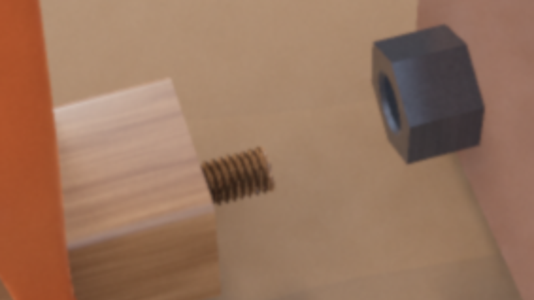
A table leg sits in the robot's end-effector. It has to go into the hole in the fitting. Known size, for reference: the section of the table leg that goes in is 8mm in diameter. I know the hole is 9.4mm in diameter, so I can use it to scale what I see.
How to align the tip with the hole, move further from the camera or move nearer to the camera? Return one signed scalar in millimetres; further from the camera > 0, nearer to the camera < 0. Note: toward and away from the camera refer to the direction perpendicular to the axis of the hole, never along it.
-10.0

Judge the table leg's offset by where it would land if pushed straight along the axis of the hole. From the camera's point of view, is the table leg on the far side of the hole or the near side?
The far side

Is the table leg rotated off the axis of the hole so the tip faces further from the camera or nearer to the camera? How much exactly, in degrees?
Further, 2°
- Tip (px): (267, 168)
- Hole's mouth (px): (389, 103)
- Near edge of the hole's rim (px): (395, 101)
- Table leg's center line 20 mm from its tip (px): (148, 199)
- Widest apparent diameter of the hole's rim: 59 px
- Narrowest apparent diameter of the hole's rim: 13 px
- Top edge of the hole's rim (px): (382, 74)
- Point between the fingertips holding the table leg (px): (45, 252)
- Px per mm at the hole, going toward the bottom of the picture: 6.3
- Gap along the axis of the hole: 20.1 mm
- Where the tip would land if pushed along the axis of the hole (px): (384, 137)
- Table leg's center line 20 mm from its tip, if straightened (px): (148, 199)
